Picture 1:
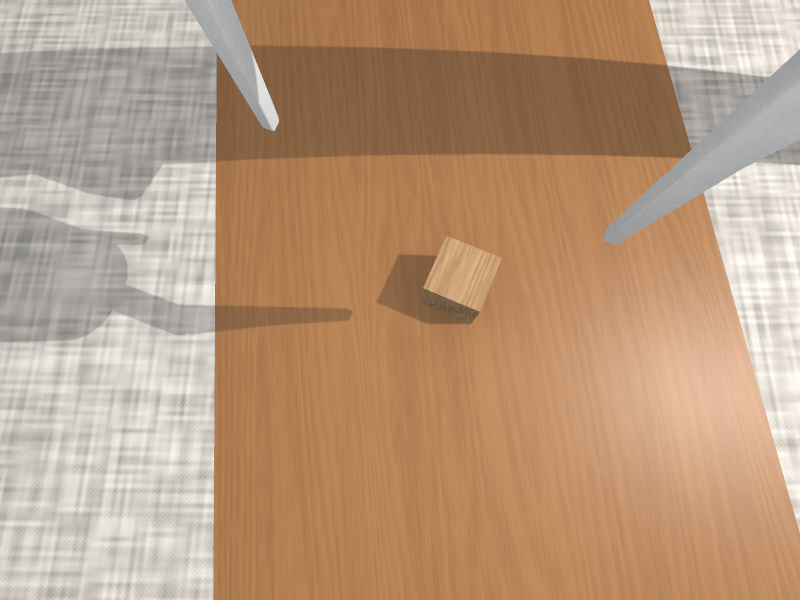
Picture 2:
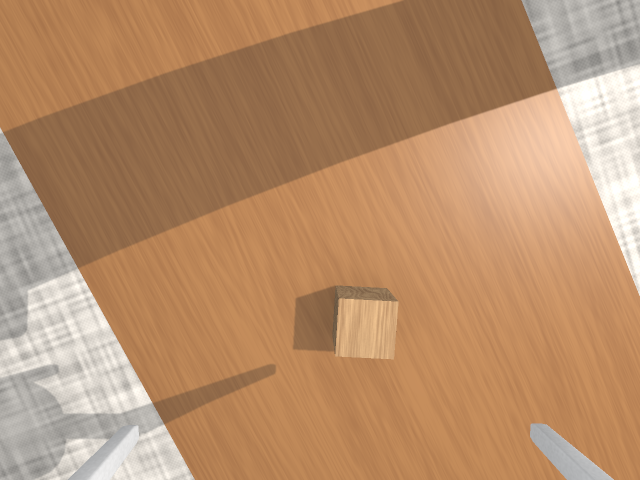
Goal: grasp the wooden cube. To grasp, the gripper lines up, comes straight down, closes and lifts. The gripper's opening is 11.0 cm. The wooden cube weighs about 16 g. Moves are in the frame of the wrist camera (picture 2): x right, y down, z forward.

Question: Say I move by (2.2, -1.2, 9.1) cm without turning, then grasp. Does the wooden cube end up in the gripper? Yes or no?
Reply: Yes
